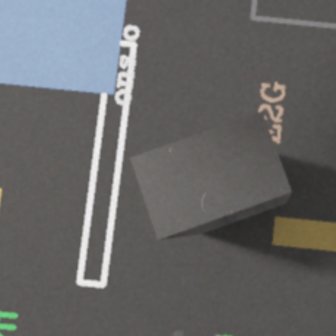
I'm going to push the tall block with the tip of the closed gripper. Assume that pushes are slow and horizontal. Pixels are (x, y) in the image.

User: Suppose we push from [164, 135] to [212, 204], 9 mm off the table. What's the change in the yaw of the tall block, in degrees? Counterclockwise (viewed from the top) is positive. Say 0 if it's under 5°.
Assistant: 40
